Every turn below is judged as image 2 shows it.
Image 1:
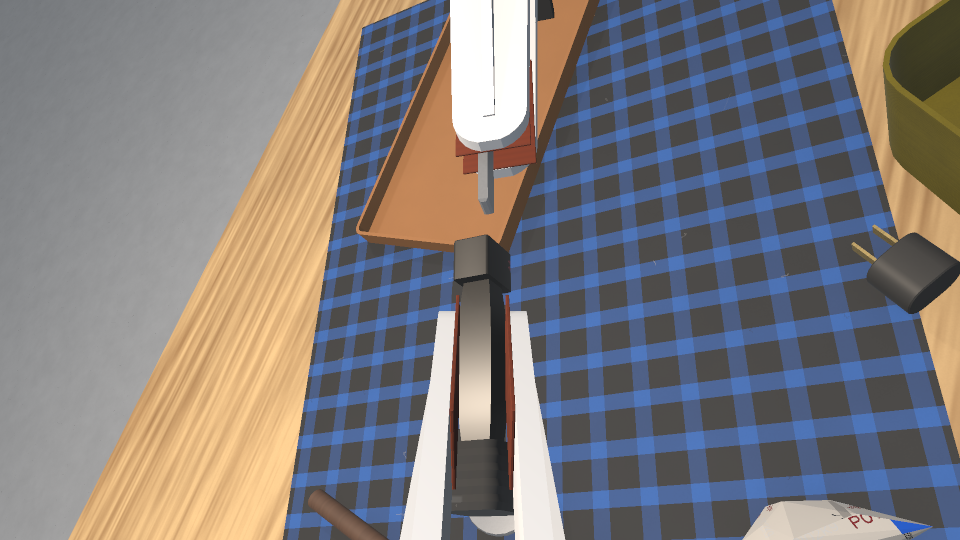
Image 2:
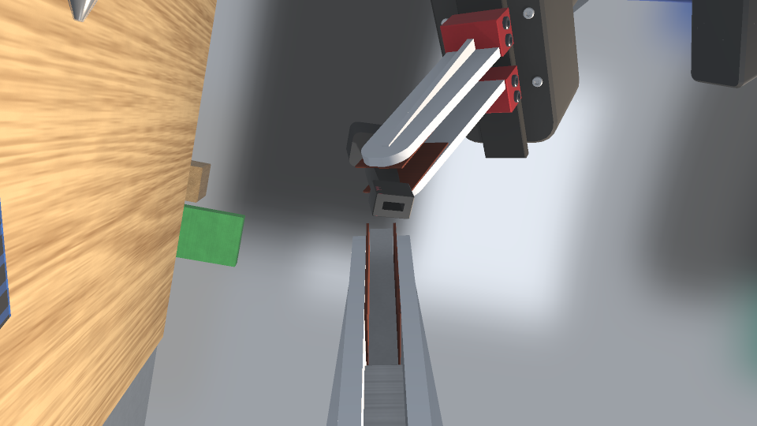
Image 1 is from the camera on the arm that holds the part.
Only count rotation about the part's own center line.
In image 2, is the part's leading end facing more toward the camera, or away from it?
Toward
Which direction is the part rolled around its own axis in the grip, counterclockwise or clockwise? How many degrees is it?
26° clockwise
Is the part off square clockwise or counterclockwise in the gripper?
Clockwise
